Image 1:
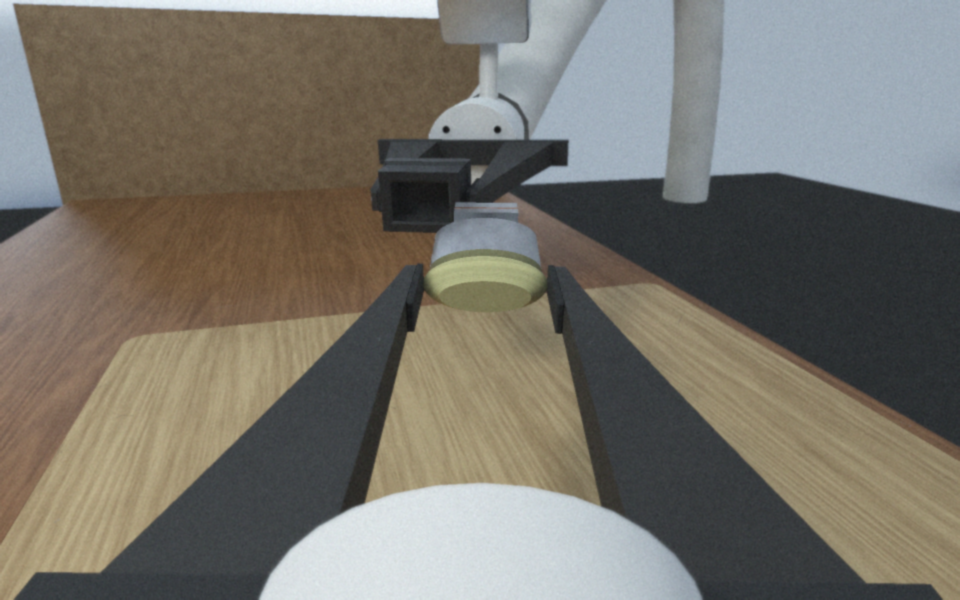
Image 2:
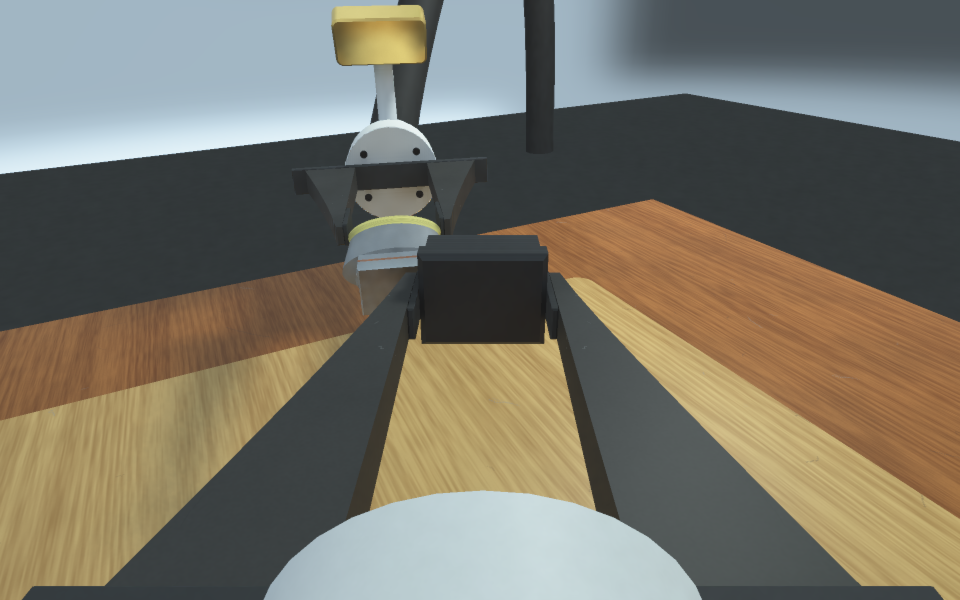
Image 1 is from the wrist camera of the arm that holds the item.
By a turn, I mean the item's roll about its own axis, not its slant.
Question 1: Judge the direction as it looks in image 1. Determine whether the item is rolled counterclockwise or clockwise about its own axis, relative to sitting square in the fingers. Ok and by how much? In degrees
0 deg
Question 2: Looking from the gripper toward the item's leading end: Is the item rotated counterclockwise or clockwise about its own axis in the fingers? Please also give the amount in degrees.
0 deg
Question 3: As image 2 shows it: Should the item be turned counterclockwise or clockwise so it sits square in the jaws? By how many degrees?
0 deg
